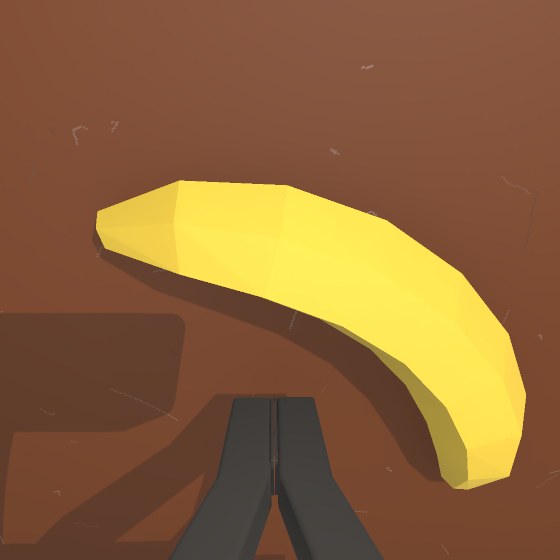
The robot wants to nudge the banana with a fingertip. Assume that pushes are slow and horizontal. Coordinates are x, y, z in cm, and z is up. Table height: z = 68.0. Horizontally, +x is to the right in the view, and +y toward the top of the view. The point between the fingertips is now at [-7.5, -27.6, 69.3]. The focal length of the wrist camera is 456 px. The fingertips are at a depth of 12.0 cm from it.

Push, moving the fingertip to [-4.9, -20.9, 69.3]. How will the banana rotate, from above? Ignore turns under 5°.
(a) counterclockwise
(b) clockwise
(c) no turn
b

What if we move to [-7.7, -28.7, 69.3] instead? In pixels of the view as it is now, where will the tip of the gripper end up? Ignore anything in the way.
[268, 442]

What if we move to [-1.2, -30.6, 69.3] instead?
[486, 485]

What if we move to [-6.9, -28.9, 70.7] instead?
[297, 489]
